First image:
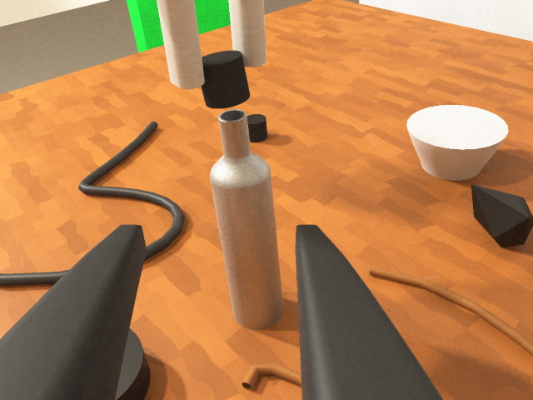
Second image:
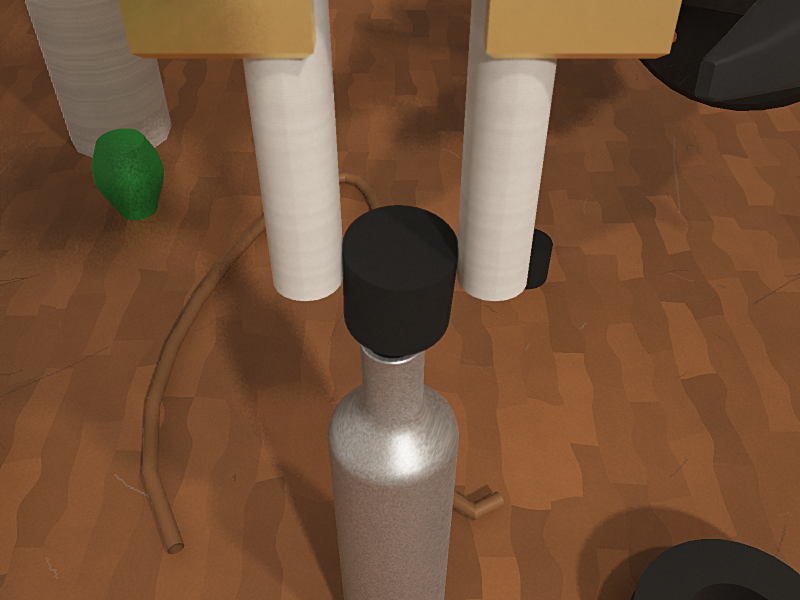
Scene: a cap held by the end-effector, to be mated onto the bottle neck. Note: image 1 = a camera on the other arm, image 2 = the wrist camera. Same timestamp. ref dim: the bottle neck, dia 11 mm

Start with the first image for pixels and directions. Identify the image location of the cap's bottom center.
(228, 100)
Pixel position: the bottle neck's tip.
(232, 115)
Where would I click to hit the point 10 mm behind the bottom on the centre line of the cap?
(222, 74)
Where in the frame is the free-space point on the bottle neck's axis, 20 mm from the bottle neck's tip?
(225, 64)
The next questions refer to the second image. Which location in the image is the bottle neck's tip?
(392, 338)
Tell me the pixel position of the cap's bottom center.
(396, 313)
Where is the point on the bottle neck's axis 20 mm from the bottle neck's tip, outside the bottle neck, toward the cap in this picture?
(392, 247)
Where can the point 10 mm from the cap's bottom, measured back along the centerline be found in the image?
(399, 273)
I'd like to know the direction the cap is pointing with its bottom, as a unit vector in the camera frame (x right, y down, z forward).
[-0.04, 0.63, 0.77]
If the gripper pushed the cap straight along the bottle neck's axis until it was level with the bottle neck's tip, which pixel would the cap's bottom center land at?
(396, 340)
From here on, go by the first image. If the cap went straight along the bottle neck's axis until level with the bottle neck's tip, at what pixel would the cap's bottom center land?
(230, 115)
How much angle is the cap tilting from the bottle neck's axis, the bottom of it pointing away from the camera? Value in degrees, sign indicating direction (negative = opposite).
-4
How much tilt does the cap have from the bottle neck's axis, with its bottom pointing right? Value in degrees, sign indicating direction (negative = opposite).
5
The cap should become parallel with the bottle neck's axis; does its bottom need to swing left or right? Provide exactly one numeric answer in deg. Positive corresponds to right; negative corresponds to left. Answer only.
-5
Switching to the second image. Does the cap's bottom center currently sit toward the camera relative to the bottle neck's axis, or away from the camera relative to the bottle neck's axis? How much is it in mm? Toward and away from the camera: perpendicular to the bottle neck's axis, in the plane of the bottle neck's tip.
Toward, 1 mm
